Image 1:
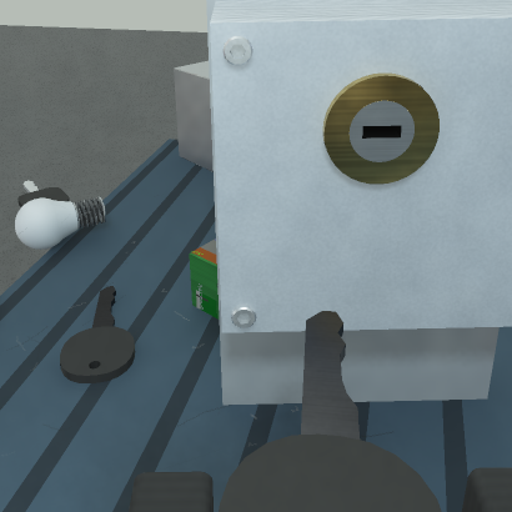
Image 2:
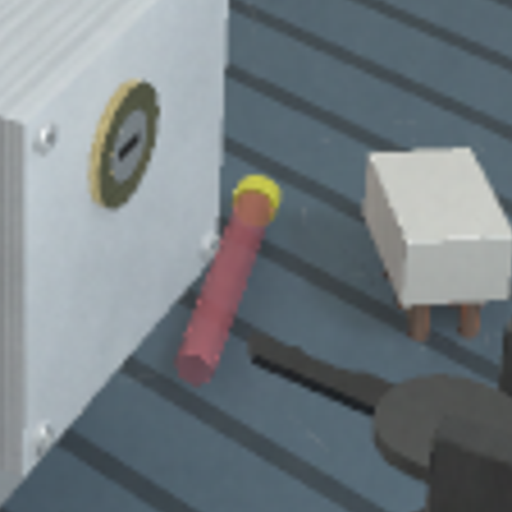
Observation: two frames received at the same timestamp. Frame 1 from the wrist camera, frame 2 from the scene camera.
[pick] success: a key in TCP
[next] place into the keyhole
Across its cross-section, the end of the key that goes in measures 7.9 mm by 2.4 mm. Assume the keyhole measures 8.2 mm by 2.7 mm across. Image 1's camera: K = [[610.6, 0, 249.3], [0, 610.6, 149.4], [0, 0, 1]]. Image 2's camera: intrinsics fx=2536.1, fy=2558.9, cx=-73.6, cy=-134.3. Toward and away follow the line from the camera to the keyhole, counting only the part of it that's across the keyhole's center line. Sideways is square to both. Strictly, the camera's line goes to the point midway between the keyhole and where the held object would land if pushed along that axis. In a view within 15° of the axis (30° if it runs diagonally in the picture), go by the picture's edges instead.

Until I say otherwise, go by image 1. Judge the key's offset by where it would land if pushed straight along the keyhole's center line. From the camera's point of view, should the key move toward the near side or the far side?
Toward the near side.

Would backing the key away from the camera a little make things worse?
Yes

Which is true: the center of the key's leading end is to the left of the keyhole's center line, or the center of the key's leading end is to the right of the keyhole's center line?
left

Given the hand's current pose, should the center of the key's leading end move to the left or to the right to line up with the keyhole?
right

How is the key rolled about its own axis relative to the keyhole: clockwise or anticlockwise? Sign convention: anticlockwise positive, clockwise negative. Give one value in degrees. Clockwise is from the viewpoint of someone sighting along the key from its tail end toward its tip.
-1

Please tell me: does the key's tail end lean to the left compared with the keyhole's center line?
yes

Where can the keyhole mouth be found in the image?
[381, 131]

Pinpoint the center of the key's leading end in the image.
[328, 316]

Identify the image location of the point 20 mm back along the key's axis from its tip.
[329, 402]

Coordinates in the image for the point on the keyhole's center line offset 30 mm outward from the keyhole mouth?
[420, 193]

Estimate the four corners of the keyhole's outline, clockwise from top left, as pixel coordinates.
[362, 126], [401, 125], [400, 137], [362, 138]

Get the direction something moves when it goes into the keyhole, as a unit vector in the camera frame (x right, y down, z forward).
[-0.01, -0.37, 0.93]

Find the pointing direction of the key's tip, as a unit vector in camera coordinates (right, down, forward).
[0.11, -0.37, 0.92]

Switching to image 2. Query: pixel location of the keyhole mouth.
[129, 145]

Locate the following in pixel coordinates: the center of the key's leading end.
[250, 341]

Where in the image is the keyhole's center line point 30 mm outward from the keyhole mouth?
[277, 191]

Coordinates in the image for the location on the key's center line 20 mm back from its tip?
[347, 384]

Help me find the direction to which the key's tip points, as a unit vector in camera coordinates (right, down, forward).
[-0.78, -0.27, 0.57]

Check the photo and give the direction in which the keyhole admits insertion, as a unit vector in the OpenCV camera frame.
[-0.85, -0.22, 0.47]

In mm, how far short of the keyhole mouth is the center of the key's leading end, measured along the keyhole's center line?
32.7 mm

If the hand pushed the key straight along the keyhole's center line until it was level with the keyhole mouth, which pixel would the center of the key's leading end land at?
[89, 286]

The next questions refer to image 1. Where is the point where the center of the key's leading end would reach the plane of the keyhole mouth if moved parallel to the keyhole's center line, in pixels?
[309, 226]

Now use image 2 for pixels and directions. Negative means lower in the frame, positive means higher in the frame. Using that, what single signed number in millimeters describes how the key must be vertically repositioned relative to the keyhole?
+26.9 mm

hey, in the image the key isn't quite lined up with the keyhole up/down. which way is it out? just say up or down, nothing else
down

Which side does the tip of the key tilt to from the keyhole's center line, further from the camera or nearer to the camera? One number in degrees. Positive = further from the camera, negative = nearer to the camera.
6
